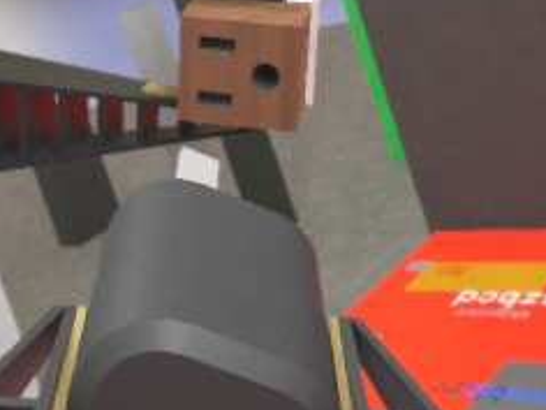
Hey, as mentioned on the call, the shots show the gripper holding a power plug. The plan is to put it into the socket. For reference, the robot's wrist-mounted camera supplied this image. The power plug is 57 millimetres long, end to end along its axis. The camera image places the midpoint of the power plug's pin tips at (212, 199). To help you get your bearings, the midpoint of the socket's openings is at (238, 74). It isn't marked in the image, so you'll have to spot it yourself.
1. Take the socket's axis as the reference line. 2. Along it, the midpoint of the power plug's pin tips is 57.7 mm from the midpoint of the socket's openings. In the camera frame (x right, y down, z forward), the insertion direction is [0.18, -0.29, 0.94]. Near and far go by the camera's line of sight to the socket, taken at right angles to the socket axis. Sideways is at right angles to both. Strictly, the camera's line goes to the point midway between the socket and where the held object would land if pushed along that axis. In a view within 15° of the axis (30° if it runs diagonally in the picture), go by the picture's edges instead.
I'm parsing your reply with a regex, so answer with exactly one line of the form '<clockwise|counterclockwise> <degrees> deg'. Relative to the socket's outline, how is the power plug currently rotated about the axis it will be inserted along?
clockwise 21.3 deg

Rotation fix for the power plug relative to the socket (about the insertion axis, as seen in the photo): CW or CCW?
CCW

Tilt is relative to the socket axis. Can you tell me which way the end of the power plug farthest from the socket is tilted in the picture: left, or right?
Right

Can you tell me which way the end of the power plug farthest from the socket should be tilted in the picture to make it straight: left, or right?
Left
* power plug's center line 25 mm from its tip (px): (208, 282)
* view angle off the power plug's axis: 27.7°
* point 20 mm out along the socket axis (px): (222, 109)
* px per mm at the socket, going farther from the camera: 4.3
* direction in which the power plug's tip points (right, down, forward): [0.01, -0.30, 0.95]
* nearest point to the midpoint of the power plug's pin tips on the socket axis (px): (182, 194)
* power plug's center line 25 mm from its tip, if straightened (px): (179, 279)
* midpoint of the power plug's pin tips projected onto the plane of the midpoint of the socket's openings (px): (261, 78)
